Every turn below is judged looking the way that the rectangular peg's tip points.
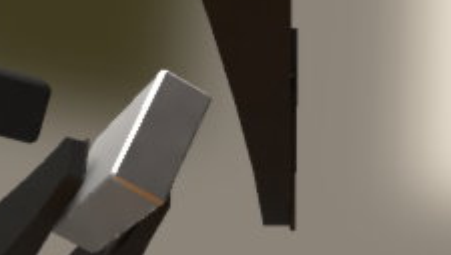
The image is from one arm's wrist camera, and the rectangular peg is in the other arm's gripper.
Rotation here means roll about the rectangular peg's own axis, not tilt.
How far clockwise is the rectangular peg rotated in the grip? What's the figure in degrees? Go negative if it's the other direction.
-16
